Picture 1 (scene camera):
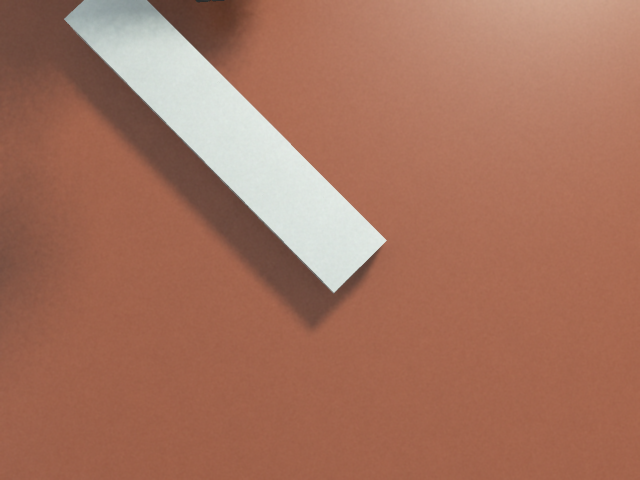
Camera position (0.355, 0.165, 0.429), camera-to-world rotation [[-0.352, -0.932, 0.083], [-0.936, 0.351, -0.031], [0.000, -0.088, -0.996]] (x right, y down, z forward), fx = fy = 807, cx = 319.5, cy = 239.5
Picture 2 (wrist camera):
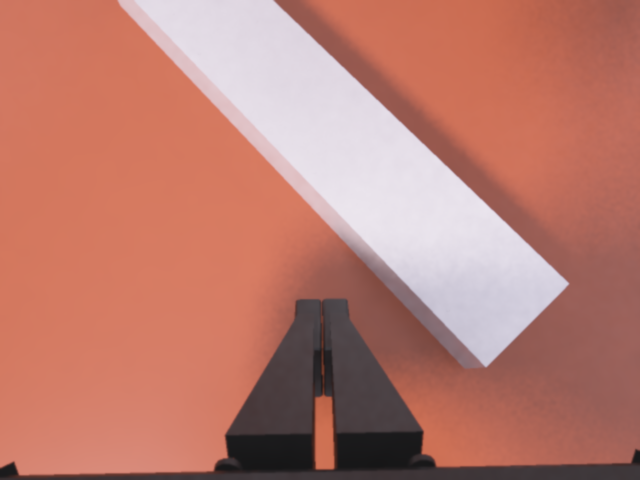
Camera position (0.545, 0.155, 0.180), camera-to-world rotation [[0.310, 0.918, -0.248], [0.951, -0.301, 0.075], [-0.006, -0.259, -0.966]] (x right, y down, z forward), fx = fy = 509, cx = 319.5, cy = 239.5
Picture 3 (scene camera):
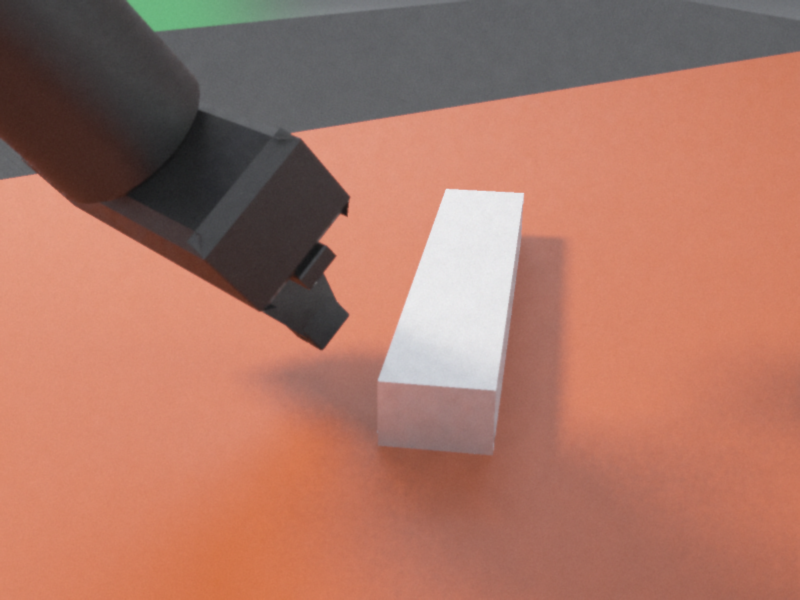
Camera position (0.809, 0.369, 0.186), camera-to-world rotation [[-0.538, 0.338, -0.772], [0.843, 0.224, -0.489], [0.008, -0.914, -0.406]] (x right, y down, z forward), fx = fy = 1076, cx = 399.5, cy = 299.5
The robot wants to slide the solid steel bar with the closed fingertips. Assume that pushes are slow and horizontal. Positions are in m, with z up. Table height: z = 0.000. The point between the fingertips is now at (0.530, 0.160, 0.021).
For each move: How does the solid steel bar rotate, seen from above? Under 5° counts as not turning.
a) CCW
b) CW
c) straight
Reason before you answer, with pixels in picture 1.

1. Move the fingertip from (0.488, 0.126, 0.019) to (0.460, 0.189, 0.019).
Center of mass: (226, 133)
Path: (301, 44) to (205, 136)
Looking along the push, its line passes 0.005 m right of the center of mass.
Pushing on the right turns it counterclockwise.
Answer: a
